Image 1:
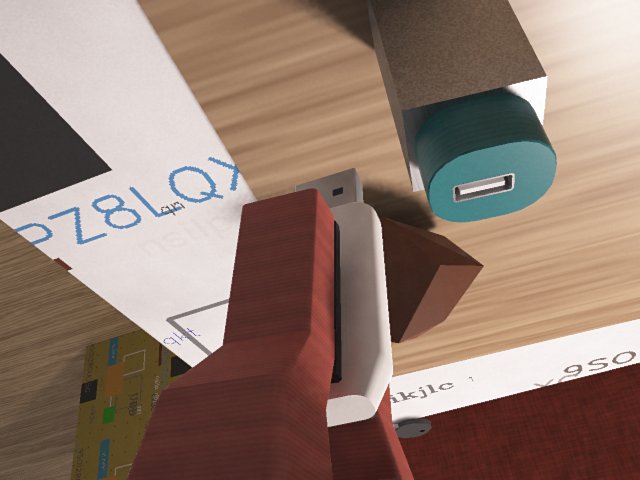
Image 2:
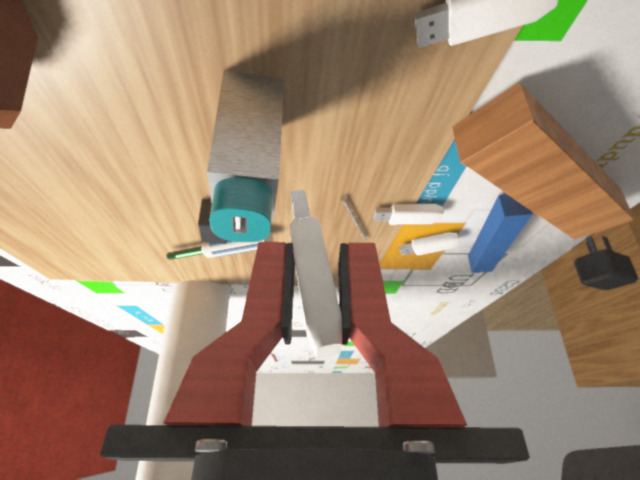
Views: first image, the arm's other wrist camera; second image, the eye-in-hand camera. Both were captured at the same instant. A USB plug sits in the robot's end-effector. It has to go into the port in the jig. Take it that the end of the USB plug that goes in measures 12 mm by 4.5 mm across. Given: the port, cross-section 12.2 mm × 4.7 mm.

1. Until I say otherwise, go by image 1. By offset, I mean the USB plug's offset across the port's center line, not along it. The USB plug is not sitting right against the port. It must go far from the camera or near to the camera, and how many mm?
Far from the camera, by 22.0 mm.
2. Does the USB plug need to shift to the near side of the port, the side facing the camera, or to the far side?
far
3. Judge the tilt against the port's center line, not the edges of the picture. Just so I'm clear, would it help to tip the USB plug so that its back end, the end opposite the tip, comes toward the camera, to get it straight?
No
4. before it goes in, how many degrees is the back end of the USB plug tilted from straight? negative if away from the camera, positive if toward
+10.1°
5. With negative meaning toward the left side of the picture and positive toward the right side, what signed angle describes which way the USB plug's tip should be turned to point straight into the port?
-4.5°
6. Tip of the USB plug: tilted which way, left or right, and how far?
4.5° to the right
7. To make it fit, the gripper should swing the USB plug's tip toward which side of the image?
Left
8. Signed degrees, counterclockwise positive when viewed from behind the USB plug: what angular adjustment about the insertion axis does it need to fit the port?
-9.7
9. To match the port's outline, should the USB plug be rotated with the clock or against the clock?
with
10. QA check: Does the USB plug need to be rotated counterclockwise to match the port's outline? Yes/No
No
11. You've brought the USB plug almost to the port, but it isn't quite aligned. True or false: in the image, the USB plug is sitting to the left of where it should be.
True
